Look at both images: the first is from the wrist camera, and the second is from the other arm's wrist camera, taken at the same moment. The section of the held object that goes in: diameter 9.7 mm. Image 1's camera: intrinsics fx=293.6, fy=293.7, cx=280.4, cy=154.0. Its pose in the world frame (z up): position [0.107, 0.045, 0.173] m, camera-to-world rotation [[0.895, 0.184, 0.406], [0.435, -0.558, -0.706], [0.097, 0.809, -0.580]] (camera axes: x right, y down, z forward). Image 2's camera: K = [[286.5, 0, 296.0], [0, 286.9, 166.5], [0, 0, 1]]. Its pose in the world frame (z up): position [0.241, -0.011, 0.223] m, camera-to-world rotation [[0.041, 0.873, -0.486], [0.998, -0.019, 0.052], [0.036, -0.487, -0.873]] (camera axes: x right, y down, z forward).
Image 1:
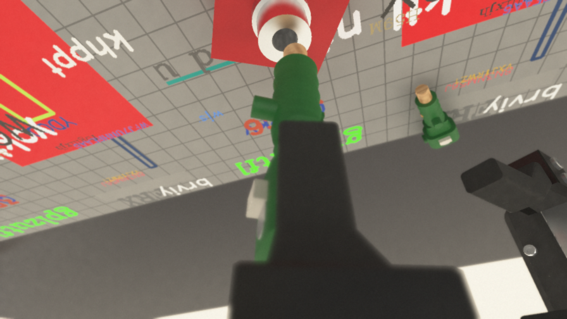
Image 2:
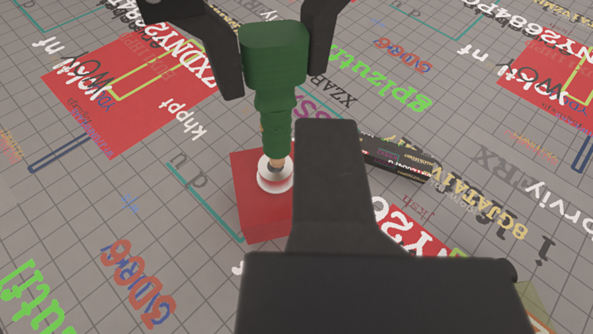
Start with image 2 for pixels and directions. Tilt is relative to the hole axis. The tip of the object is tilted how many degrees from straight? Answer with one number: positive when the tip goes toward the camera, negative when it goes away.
+7°
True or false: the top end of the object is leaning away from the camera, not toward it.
True
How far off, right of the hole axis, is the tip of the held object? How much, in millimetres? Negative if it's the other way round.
1.3
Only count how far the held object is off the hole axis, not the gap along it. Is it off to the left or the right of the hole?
right
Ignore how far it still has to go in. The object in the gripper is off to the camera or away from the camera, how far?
To the camera, 2.9 mm.
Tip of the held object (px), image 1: (295, 53)
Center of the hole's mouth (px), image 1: (284, 40)
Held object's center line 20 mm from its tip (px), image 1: (295, 84)
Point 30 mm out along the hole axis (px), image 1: (293, 88)
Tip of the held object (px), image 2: (277, 162)
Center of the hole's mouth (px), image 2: (275, 165)
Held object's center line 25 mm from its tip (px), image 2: (276, 133)
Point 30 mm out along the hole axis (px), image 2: (273, 138)
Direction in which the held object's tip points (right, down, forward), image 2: [-0.03, 0.59, 0.80]
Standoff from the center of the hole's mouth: 9.3 mm
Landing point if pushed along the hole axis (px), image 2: (277, 169)
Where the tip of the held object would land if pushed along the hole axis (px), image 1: (292, 39)
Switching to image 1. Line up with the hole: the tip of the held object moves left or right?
Left
